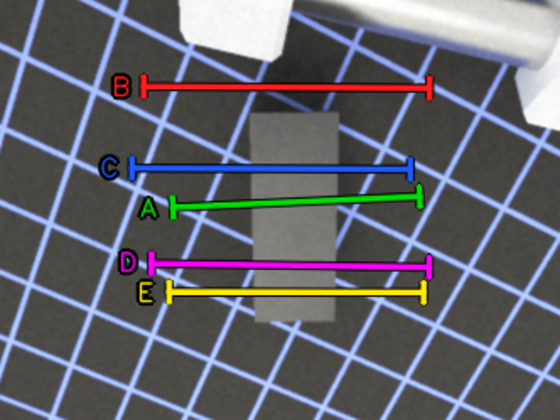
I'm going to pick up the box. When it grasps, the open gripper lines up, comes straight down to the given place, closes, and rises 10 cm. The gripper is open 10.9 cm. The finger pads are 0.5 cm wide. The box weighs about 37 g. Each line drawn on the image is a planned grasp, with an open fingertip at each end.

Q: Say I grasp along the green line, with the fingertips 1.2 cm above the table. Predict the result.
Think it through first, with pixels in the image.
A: Open fingertips: (172, 207) and (419, 196)
Way in: clear.
The fingers overlap it by 4.7 cm from their tips.
Width at the pads: 3.1 cm
Once gripped, the pads press on it head-on.
Weight: about 37 g
Center of mass: (291, 211), 0.2 cm horizontally from the middle of where it's gripped
The pads can hold that.
Answer: It's held firmly, and lifts cleanly.
